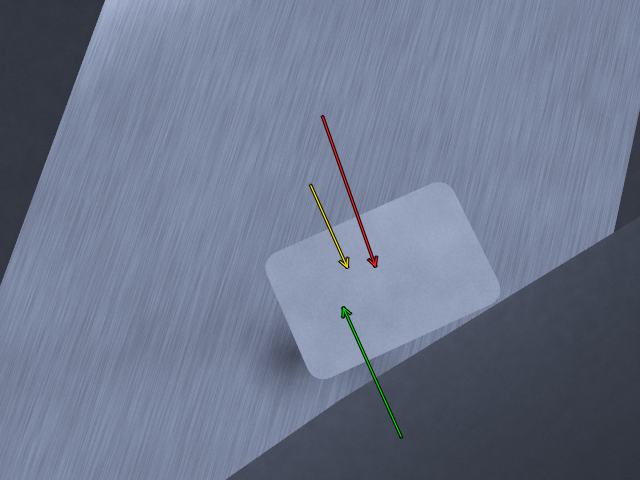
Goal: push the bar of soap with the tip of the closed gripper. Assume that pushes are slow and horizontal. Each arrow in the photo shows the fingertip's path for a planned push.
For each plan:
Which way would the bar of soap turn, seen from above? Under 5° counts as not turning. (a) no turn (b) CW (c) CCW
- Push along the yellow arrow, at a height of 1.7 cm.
c
